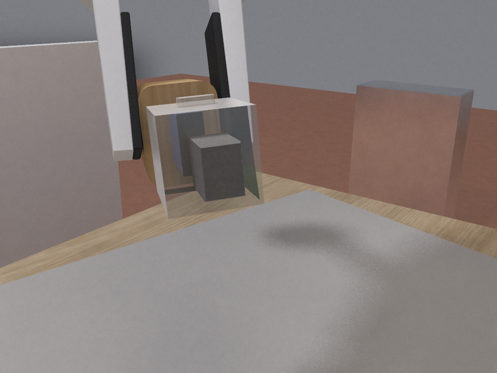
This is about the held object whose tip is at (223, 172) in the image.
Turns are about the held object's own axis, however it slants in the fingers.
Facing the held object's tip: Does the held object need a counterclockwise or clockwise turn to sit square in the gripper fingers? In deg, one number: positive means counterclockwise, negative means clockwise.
-4
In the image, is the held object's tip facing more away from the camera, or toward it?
Toward
